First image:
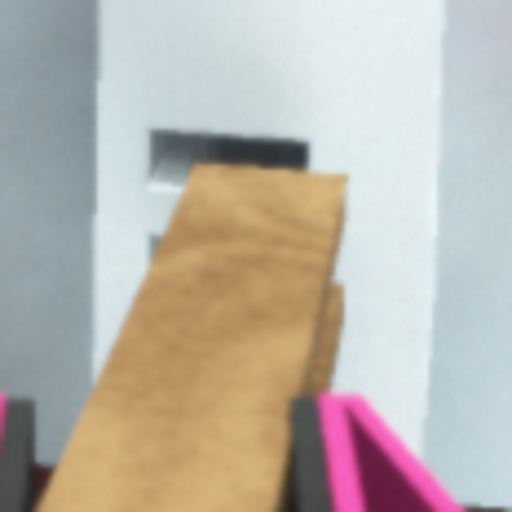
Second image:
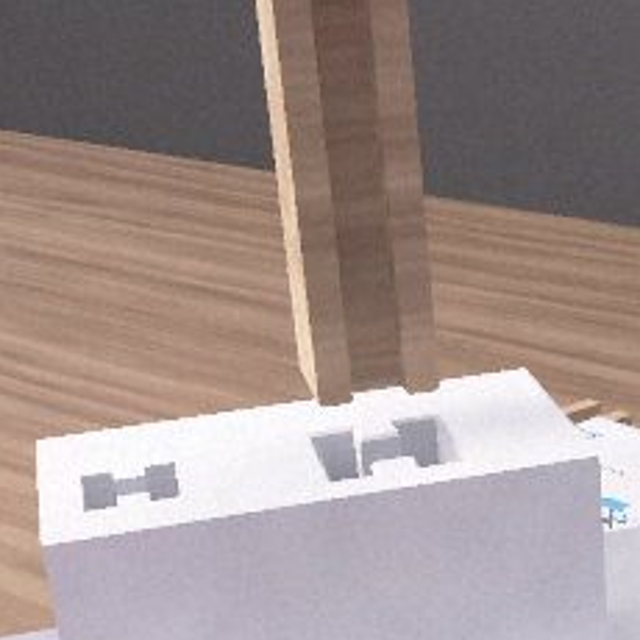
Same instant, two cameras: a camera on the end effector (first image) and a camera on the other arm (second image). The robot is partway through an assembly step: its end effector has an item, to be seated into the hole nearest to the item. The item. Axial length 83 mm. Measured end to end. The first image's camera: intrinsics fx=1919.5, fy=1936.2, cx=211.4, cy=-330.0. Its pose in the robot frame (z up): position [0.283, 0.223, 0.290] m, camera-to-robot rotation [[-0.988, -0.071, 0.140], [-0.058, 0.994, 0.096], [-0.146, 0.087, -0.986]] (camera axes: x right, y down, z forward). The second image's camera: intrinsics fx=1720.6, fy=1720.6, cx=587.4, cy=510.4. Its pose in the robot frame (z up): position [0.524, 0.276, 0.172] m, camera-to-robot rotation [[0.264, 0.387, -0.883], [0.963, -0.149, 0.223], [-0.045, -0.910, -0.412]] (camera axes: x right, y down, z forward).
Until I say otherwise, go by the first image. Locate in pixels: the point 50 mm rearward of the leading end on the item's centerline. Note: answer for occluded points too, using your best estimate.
(197,477)
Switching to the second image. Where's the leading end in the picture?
(368,381)
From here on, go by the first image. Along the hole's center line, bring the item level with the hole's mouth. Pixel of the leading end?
(277,216)
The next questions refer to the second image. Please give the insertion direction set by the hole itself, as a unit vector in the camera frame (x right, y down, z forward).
[0.04, 0.91, 0.41]
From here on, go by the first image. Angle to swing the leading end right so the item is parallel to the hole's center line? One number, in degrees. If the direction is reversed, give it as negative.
0
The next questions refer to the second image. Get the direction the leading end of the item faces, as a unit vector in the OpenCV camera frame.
[0.04, 0.91, 0.41]
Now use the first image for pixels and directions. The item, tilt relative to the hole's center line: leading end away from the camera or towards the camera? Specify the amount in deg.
0°
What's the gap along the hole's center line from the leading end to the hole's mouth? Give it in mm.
7.5 mm
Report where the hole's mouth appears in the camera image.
(226,216)
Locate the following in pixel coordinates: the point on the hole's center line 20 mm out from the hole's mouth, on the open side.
(198,290)
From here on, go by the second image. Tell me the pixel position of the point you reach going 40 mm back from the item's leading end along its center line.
(338,85)
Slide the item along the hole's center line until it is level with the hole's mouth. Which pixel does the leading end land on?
(374,432)
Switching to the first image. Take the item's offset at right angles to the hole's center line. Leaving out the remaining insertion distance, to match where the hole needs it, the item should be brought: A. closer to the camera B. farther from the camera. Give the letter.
B
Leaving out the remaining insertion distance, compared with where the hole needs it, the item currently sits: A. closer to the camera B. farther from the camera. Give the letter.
A
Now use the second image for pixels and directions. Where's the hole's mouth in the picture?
(385,446)
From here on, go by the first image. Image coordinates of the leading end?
(269,242)
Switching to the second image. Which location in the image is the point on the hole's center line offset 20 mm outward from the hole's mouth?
(371,305)
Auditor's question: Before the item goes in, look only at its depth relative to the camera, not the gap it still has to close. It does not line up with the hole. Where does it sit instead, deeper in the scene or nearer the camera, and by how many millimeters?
Deeper in the scene, 5.6 mm
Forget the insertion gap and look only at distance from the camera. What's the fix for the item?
Move it toward the camera.
